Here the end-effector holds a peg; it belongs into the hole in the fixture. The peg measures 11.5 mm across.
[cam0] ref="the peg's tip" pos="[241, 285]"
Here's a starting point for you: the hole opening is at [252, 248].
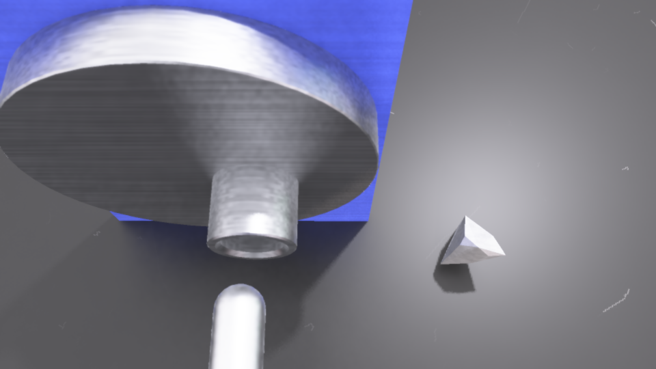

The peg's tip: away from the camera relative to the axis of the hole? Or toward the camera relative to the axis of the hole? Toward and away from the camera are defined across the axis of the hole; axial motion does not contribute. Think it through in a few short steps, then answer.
Tip at [241, 285], hole at [252, 248]
Gap along the axis ≈ 8.1 mm
Pushed straight in, it lands at [243, 250]
Its miss has a component of 2.4 px away from the camera
Scale that way ≈ 1.23 px/mm
Offset = 2.4 / 1.23 = 2.0 mm
Answer: Away
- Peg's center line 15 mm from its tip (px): [236, 354]
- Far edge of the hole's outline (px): [251, 256]
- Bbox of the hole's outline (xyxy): [219, 238, 284, 256]
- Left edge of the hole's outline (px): [219, 246]
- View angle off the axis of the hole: 74°
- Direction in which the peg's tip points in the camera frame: [0.00, -0.92, 0.39]
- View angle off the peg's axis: 77°
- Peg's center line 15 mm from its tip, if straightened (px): [237, 354]
